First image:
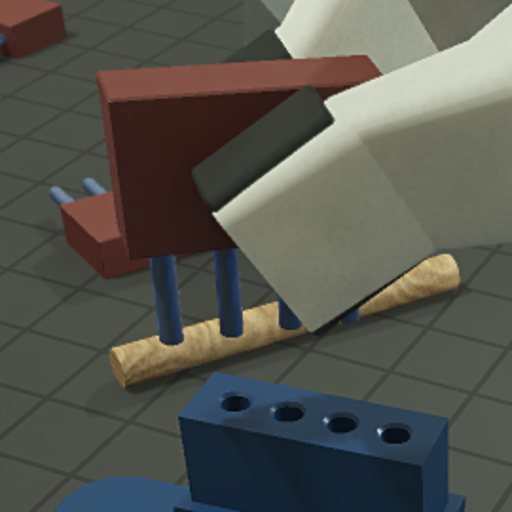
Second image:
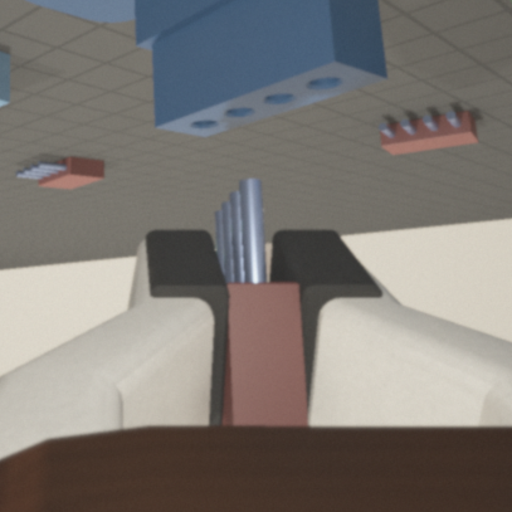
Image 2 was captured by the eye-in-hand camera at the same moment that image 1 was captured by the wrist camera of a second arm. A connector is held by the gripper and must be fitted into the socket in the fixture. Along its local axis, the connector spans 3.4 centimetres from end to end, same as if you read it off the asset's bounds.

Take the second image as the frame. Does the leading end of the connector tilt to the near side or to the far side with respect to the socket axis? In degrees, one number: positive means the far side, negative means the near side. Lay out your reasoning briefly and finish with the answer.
If it were straight, the connector would be seen about 81° from end-on
It's seen about 79° from end-on
Its back end leans 81 - 79 = 2° to the near side, so its leading end points to the far side
Answer: +2
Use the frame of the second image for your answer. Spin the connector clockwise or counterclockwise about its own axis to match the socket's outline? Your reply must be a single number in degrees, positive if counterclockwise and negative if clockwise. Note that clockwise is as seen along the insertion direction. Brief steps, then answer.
Across its leading end, its midline runs from (225, 198) to (245, 198)
Matched to the socket, that would run from (228, 197) to (242, 199)
So it's rolled about 36° counterclockwise
Answer: -36
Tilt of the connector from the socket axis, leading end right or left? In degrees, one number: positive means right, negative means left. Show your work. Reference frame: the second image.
Leading end at (235, 198)
30 mm back along its center line: (244, 399)
If it were straight, that would be at (248, 398)
The difference has a component of 3.2 px left
At about 6.93 px/mm, that's 3.2 / 6.93 = 0.5 mm
Its back end leans asin(0.5 / 30) = 1° that way, so its leading end points right
Answer: +1
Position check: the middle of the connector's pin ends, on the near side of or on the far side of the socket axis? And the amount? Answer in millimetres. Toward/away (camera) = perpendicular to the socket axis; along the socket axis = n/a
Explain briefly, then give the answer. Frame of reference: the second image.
The second image: leading end at (235, 198), socket at (258, 106)
The first image: leading end at (261, 328), socket at (314, 417)
Let g be the gap along the axis, d the offset away from the second image's camera, and s the offset to the right in the second image
s ≈ -4.5 mm
In the second image it looks 14.2 mm out along the axis: 0.96 g + 0.29 d + 0.01 s = 14.2
In the first image it looks -6.1 mm across the axis (right is positive): -0.91 d + 0.41 s = -6.1
Solving: g = 13.4 mm, d = 4.7 mm
Answer: 4.7 mm to the far side
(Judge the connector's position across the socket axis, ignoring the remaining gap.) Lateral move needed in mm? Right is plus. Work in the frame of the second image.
4.5 mm
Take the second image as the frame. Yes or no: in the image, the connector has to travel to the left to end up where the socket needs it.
No
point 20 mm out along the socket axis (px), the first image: (305, 291)
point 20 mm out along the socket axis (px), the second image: (268, 235)
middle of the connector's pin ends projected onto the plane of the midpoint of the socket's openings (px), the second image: (230, 116)
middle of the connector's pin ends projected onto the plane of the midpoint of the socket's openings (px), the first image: (270, 410)
